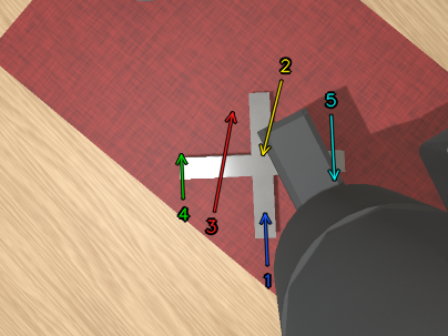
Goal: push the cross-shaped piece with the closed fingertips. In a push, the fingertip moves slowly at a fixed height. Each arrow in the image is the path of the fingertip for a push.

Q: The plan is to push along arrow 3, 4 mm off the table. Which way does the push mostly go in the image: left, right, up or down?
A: up

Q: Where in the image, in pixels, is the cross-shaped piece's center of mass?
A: [262, 164]

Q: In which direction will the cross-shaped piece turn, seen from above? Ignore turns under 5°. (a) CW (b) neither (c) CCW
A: a
